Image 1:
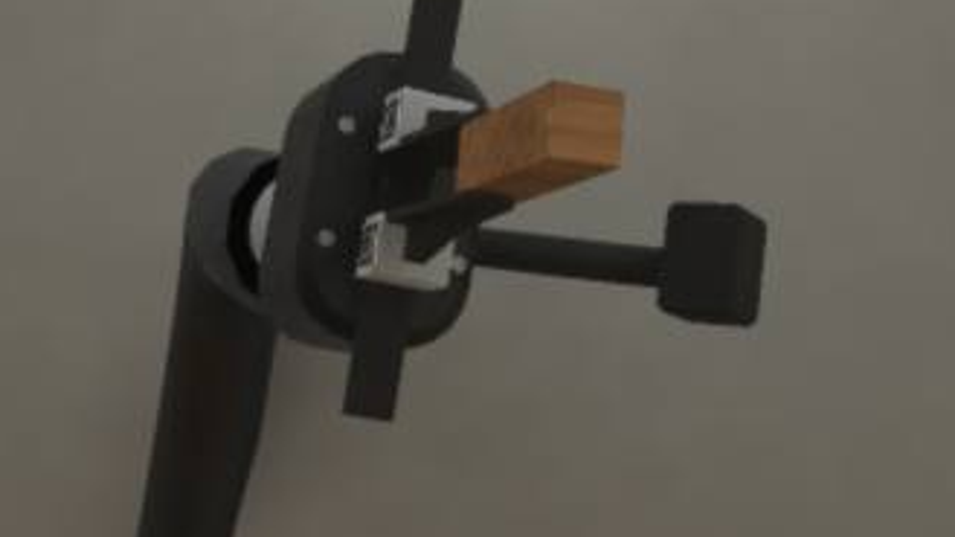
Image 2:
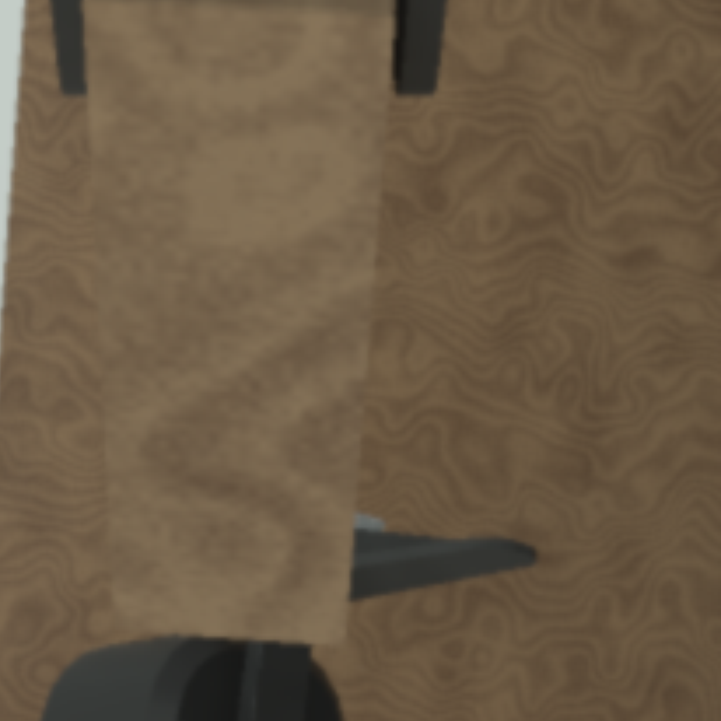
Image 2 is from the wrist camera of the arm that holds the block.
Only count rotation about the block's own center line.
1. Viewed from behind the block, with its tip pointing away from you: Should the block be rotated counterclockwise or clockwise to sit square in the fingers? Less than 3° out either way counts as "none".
counterclockwise
